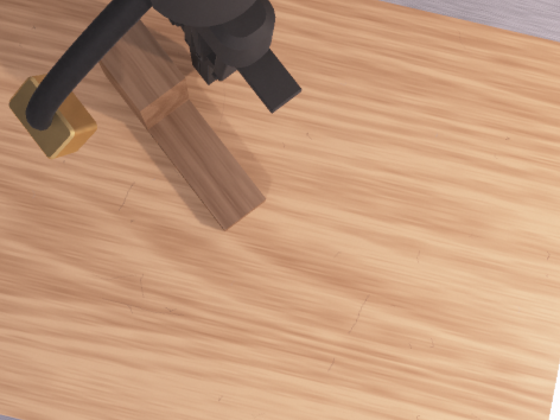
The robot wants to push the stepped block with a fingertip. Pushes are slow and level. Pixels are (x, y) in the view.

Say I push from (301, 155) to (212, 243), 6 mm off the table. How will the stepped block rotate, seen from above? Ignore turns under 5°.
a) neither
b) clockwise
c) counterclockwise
b
